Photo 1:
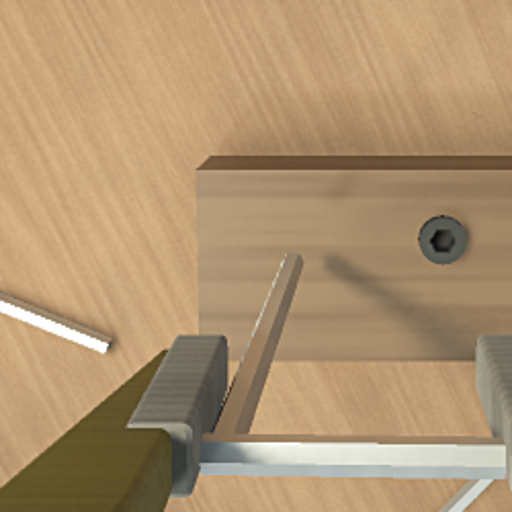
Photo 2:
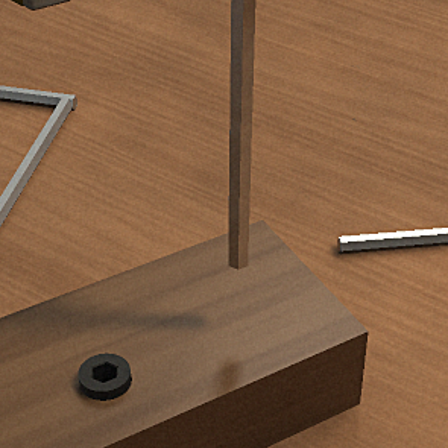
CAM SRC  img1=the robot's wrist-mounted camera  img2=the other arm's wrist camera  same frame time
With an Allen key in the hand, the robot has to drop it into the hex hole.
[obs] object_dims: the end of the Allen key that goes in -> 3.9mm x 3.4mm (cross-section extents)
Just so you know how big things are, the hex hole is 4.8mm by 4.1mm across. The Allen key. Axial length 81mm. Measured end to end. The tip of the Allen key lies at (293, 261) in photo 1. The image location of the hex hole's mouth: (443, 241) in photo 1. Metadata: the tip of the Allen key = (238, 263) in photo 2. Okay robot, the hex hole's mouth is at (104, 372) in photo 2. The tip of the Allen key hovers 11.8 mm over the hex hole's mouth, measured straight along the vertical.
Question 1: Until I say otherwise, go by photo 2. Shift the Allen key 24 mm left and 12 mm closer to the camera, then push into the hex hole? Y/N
Yes. It's already straight, so go ahead.
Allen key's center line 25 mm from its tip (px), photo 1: (278, 301)
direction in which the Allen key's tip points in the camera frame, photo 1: [0.03, -0.14, 0.99]
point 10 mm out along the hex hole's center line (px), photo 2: (98, 330)
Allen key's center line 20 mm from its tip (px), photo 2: (239, 167)
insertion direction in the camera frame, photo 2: [-0.02, 0.68, 0.73]
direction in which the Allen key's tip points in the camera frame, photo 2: [-0.04, 0.69, 0.72]
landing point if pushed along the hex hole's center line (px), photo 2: (238, 312)
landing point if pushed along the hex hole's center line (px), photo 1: (297, 247)
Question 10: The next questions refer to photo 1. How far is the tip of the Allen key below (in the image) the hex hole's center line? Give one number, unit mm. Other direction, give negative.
+1
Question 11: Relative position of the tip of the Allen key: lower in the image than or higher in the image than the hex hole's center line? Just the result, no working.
lower
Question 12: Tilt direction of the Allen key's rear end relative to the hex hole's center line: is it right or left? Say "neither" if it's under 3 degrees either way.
neither
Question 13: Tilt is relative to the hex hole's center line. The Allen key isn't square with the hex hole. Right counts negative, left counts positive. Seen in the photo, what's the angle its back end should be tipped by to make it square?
-2°
